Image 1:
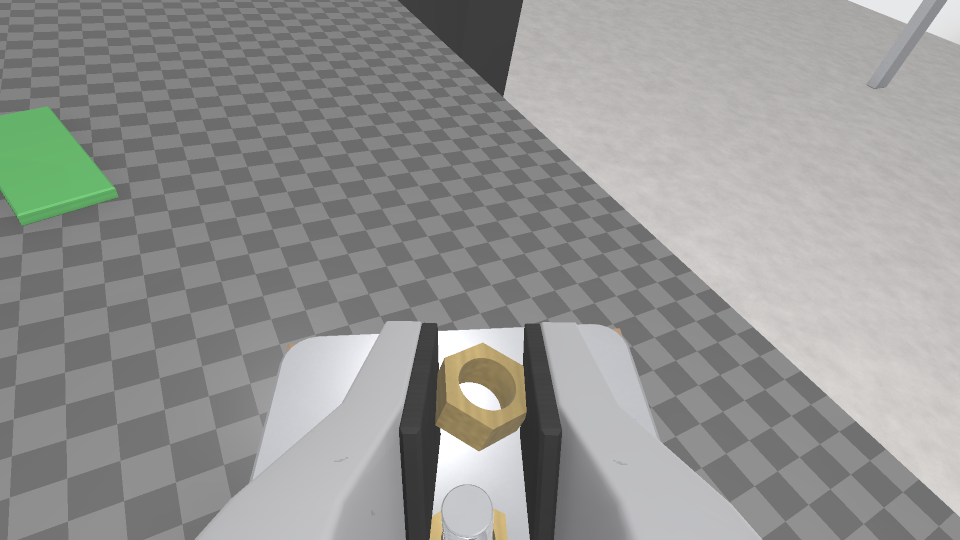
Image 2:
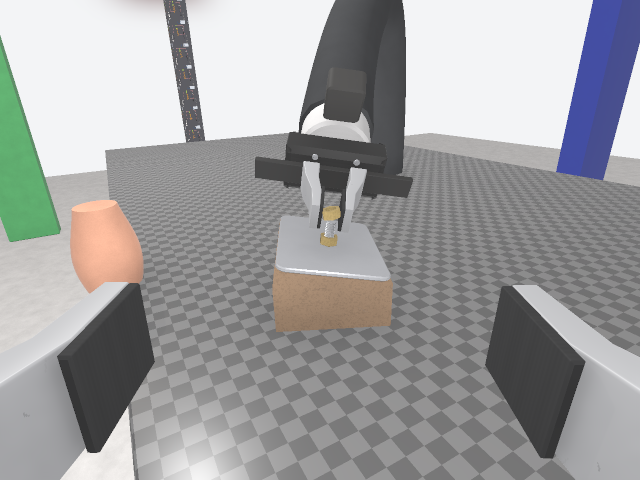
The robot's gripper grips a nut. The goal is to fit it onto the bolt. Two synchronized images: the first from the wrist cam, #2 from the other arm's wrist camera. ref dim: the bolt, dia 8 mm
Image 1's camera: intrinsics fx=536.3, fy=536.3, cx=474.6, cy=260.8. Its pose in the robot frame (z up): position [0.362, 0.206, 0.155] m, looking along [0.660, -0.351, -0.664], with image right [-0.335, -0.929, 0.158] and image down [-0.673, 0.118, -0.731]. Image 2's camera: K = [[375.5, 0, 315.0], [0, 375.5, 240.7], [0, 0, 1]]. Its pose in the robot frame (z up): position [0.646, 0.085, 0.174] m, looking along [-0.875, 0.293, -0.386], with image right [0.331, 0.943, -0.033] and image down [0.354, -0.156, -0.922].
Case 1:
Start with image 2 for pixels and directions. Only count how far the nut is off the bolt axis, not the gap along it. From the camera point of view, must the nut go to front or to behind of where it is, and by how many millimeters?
To behind, 12.6 mm

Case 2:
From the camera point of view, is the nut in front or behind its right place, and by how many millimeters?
In front, 12.6 mm

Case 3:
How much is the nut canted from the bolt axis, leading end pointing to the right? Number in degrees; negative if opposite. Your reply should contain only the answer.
17

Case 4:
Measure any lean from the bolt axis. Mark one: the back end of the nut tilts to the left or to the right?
left
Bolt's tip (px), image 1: [467, 509]
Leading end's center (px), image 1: [474, 407]
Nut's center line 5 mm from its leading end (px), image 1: [483, 389]
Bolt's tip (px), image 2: [331, 221]
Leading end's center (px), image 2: [331, 217]
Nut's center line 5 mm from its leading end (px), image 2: [330, 211]
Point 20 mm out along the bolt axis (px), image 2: [335, 196]
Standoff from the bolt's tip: 7.3 mm
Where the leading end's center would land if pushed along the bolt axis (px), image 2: [330, 226]
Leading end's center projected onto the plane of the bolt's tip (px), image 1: [474, 431]

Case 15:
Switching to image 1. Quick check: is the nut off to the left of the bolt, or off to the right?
It's off to the right.
